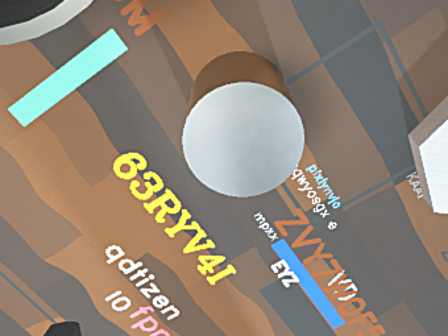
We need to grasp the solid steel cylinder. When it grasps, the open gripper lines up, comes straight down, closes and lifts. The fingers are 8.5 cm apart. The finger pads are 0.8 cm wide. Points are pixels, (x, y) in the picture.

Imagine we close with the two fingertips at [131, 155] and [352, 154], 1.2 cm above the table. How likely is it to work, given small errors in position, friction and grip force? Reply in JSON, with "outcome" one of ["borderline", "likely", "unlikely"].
{"outcome": "borderline"}
